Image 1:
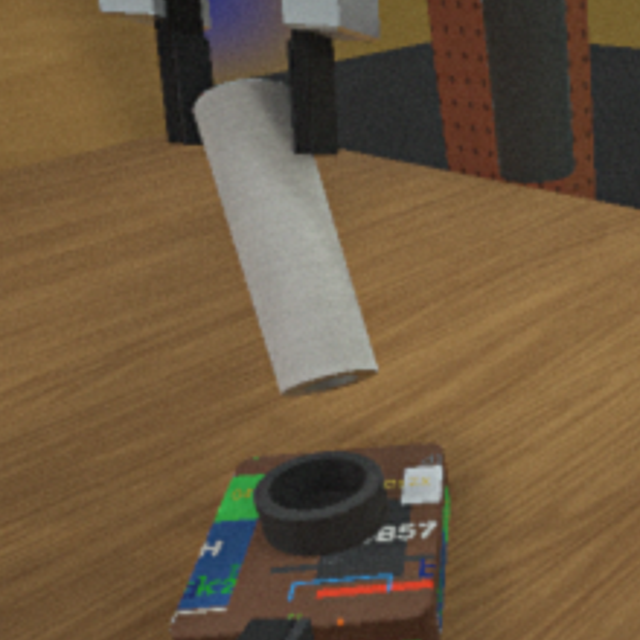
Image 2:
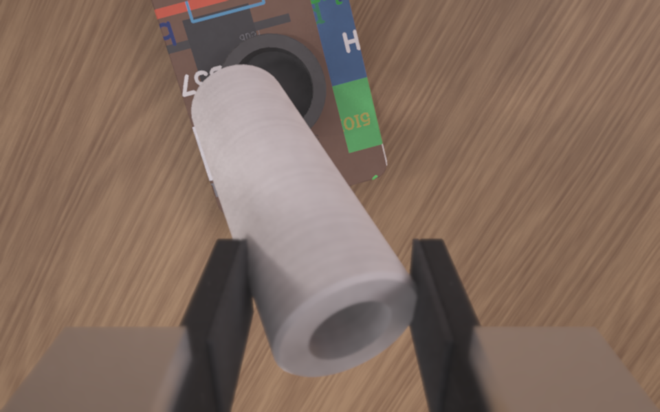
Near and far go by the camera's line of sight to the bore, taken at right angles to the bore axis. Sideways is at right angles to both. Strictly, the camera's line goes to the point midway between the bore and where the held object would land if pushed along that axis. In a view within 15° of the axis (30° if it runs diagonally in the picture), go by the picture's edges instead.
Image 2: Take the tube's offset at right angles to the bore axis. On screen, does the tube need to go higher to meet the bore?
Yes
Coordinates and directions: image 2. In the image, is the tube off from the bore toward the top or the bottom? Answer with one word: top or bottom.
bottom
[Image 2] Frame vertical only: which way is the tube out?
Toward the bottom
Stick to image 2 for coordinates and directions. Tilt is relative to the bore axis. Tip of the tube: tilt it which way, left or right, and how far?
19° to the right
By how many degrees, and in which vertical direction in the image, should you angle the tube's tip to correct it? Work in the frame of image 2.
28° down
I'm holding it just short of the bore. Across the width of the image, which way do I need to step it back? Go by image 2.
To the right.
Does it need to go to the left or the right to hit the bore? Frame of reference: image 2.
right
